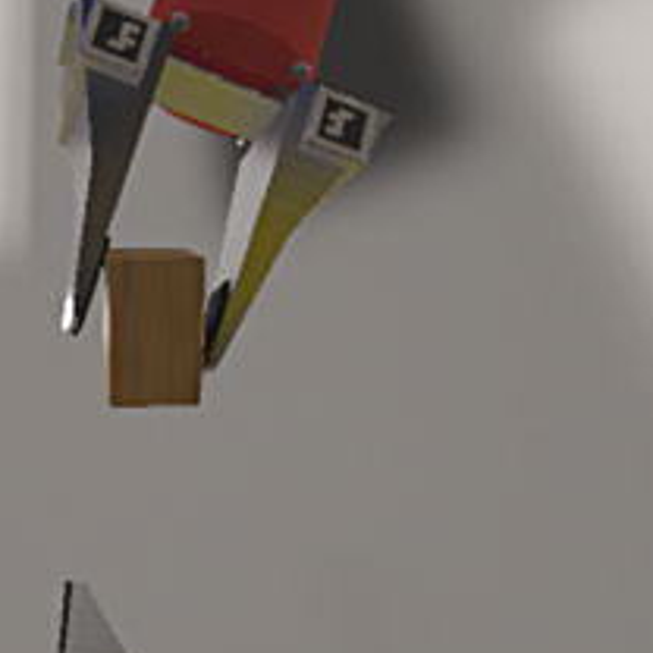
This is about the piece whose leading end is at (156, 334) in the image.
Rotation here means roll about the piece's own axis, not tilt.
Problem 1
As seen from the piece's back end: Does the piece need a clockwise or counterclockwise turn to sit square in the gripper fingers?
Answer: Counterclockwise
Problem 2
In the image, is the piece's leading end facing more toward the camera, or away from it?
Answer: Toward
